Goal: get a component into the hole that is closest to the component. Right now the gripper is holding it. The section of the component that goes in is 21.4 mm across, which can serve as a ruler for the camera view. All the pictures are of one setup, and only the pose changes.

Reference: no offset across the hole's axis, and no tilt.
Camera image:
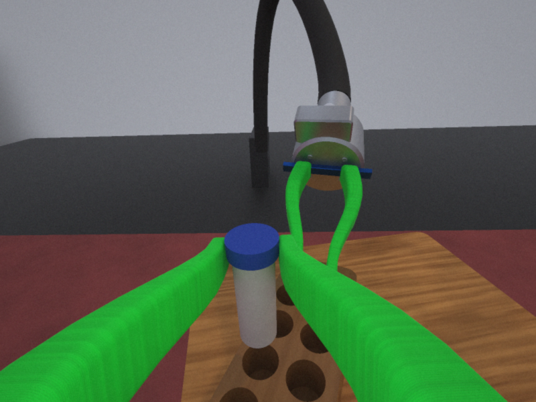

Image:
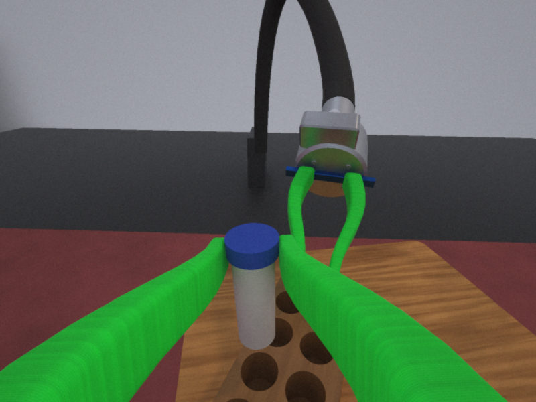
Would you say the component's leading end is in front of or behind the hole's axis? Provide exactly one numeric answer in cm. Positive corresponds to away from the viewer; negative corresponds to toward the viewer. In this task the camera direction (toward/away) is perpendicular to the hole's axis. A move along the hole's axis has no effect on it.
0.38
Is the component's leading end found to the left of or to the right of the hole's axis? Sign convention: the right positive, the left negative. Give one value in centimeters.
-0.14

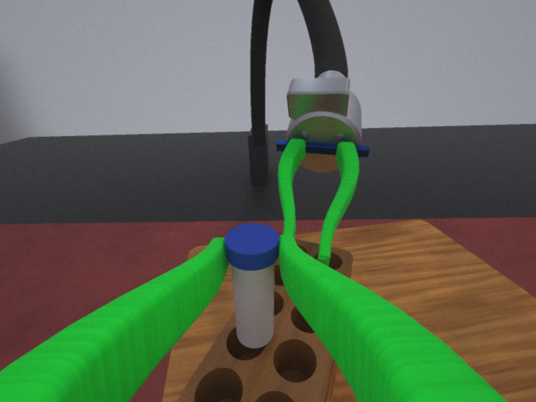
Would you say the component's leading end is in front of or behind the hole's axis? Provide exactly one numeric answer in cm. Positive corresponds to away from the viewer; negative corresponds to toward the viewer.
0.22
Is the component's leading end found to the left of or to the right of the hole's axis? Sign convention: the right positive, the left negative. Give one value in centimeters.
0.54

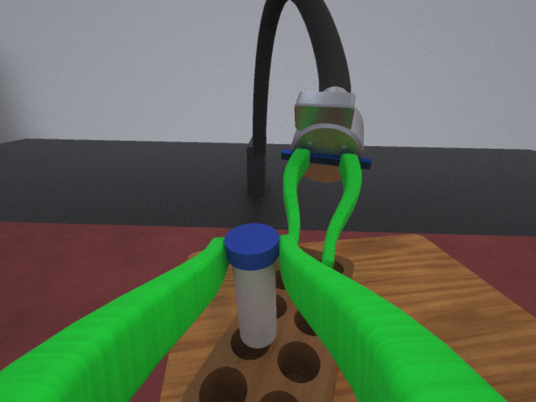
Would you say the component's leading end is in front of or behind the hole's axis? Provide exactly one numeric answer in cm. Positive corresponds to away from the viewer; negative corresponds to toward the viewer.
0.20
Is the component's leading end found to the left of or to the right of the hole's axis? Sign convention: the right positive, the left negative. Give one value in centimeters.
0.46

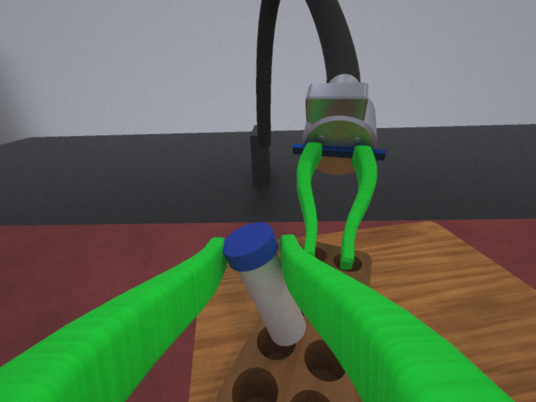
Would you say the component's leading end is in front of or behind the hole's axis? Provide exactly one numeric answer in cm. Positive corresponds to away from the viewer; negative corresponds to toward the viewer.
0.00
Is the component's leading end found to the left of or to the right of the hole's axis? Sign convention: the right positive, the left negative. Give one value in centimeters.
0.71

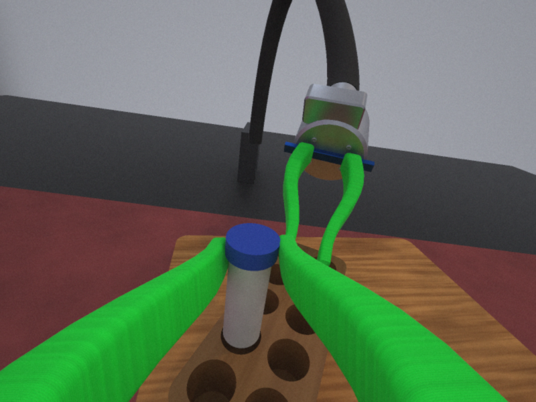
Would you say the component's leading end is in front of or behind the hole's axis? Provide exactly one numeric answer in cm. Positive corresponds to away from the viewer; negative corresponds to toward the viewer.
0.19

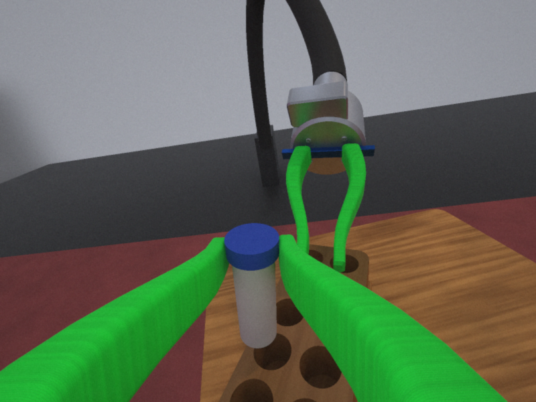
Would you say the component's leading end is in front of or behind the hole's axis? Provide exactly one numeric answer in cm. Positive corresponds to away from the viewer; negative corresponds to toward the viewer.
0.24
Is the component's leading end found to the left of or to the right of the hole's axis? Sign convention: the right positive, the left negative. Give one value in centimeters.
-0.54
